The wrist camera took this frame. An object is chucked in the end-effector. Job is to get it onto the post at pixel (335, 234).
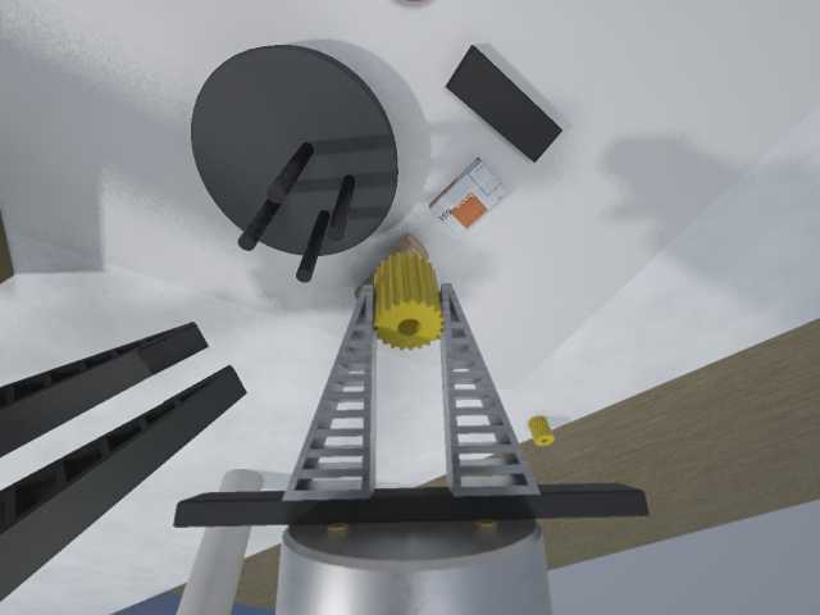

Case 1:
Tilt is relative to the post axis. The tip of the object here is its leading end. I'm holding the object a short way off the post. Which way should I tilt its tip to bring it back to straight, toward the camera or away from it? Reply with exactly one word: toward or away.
away
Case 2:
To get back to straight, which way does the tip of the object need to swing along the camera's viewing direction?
Away from the camera
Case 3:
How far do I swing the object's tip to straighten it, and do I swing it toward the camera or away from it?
4°, away from the camera
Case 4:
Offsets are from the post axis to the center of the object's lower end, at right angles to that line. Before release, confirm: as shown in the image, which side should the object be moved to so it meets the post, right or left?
Left
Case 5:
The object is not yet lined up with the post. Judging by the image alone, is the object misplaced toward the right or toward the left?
Toward the right
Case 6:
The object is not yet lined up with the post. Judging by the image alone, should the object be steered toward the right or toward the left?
Toward the left
